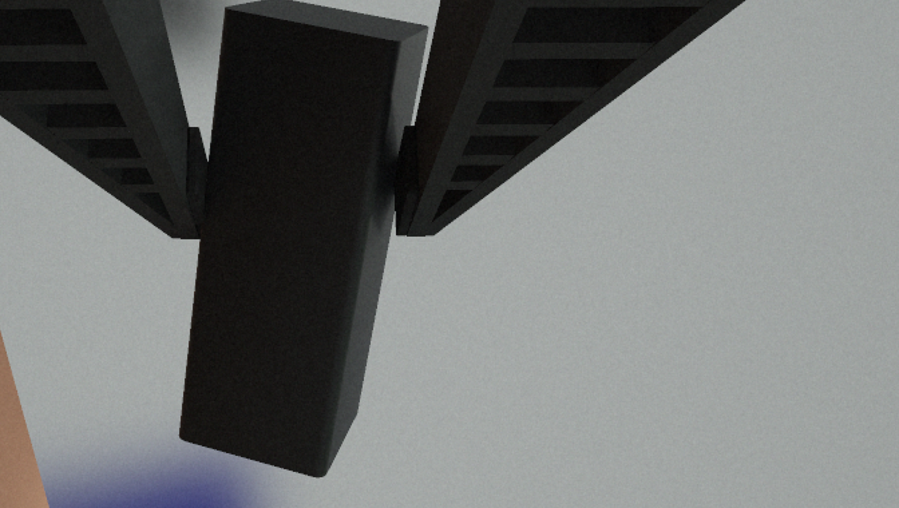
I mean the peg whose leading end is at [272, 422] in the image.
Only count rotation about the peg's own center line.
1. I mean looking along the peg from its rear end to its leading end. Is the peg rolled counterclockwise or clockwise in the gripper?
clockwise
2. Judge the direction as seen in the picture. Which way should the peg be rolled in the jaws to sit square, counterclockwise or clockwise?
counterclockwise
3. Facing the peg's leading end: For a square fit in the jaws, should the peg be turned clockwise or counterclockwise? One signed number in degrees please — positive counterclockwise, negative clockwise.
-17
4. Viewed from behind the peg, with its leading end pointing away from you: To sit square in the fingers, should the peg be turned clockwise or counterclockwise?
counterclockwise
